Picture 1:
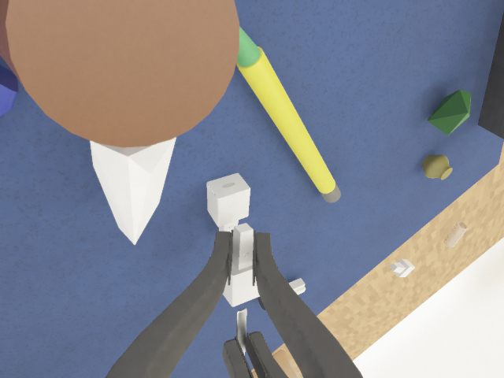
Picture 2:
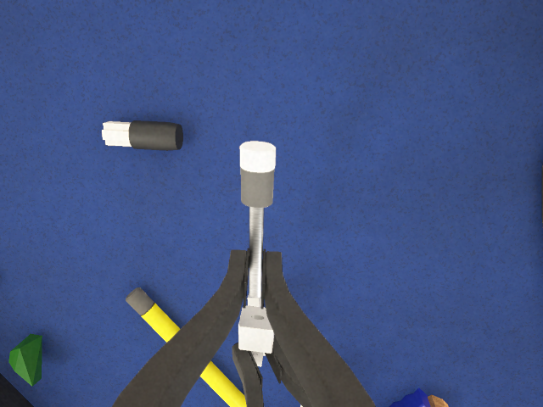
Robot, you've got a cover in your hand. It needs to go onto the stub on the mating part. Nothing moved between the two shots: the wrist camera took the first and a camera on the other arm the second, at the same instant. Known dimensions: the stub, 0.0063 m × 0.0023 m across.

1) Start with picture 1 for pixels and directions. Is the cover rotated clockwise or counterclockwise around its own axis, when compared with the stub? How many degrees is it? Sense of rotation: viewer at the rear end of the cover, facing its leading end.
0°
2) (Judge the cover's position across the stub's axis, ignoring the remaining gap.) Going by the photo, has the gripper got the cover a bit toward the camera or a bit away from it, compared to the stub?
A bit toward the camera, 2.4 mm.
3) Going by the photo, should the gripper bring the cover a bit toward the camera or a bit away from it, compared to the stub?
A bit away from the camera, 2.4 mm.
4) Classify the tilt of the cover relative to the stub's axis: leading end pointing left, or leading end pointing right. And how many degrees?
0°
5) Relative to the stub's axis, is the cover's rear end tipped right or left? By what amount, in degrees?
0°
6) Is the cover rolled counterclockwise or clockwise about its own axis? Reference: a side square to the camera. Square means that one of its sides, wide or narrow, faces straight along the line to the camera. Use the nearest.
Counterclockwise
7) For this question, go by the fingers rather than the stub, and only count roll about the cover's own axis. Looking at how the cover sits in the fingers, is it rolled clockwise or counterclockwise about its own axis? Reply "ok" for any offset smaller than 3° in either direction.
Counterclockwise
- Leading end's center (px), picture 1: [241, 292]
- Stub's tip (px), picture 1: [241, 309]
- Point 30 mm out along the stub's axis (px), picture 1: [243, 265]
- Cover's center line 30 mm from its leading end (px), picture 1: [242, 245]
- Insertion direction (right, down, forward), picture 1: [-0.04, 0.90, 0.43]
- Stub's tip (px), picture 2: [255, 296]
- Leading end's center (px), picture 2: [257, 317]
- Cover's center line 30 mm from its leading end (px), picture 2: [256, 351]
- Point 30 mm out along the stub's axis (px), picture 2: [254, 332]
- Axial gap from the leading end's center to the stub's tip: 14.0 mm
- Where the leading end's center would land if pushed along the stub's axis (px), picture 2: [258, 299]
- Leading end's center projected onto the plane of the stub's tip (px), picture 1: [240, 313]
